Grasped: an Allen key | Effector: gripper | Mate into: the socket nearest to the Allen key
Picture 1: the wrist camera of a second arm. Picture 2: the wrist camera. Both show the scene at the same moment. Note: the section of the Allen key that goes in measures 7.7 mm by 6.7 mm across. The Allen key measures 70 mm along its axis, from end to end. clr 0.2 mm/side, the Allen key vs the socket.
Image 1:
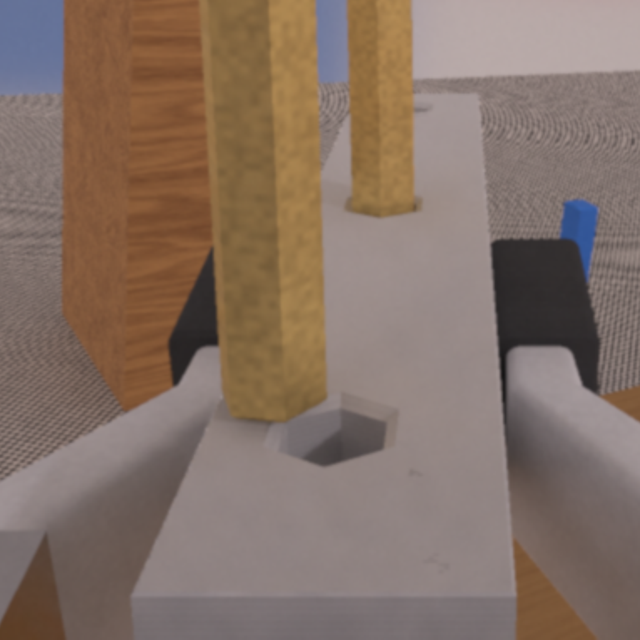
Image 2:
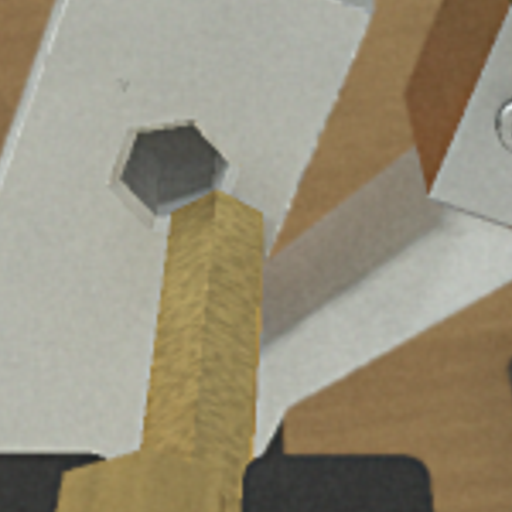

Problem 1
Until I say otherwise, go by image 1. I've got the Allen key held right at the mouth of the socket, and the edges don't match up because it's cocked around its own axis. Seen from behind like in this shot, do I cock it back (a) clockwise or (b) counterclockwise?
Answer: a
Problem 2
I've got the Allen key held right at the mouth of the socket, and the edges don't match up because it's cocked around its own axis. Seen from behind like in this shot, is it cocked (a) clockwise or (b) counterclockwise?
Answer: b
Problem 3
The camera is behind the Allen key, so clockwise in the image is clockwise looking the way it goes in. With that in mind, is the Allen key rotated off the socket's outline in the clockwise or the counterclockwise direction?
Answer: It's rotated off in the counterclockwise direction.
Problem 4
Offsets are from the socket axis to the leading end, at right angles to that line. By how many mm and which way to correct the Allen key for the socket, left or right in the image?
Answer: 3.9 mm right
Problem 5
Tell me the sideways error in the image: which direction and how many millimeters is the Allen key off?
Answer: Left, 3.9 mm
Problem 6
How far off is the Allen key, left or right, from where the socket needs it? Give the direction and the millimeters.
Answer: 3.9 mm left
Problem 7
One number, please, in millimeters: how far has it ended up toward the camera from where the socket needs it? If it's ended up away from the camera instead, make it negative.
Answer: -3.7 mm
